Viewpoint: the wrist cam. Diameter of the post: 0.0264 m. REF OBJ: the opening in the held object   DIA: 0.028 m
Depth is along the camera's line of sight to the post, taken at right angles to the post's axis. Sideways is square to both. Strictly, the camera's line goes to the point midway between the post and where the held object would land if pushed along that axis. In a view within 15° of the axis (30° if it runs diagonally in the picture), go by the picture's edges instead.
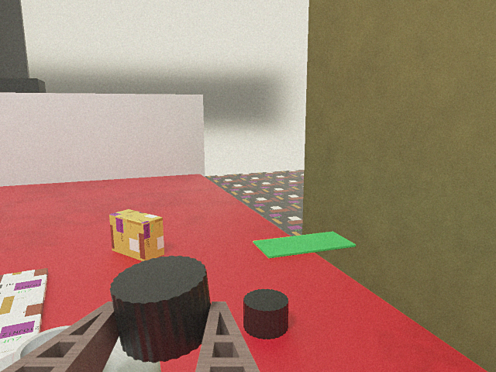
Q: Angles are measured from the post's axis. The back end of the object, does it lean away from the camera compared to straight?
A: No
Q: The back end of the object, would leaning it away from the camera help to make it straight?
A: Yes
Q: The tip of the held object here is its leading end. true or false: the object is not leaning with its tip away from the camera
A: false
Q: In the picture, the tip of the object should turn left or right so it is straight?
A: left
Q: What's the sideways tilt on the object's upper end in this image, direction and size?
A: Left, 6°
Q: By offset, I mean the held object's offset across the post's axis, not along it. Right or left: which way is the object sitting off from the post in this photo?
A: right
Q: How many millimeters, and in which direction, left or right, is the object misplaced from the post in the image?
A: 36.5 mm, right
